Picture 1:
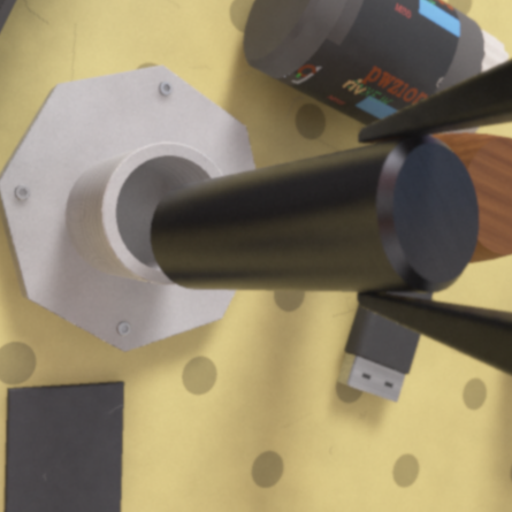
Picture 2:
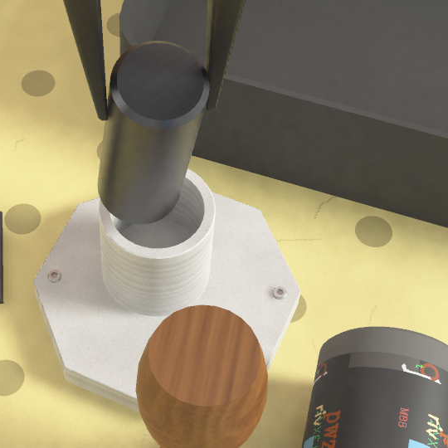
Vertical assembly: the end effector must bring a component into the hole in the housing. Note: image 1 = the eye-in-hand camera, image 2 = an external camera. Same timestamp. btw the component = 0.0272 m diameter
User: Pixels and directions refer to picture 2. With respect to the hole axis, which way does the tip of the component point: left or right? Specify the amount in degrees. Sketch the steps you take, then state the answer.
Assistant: Tip at (138, 187)
50 mm back along its center line: (152, 118)
If it were straight, that would be at (138, 91)
The difference has a component of 14.7 px right
At about 3.45 px/mm, that's 14.7 / 3.45 = 4.3 mm
Its back end leans asin(4.3 / 50) = 5° that way, so its tip points left
=> 5° left
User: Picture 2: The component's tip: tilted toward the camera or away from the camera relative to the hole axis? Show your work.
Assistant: Tip at (138, 187)
50 mm back along its center line: (152, 118)
If it were straight, that would be at (138, 91)
The difference has a component of 24.8 px toward the camera
At about 2.73 px/mm, that's 24.8 / 2.73 = 9.1 mm
Its back end leans asin(9.1 / 50) = 10° that way, so its tip points away from the camera
=> Away
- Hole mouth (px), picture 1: (171, 213)
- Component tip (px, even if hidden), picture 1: (191, 236)
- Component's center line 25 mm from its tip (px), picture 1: (255, 230)
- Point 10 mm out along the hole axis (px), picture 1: (185, 212)
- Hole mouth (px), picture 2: (157, 207)
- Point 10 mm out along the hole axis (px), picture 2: (157, 191)
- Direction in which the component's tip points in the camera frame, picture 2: [-0.06, 0.37, 0.93]
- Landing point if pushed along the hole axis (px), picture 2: (138, 209)
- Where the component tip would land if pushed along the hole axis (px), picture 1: (171, 236)
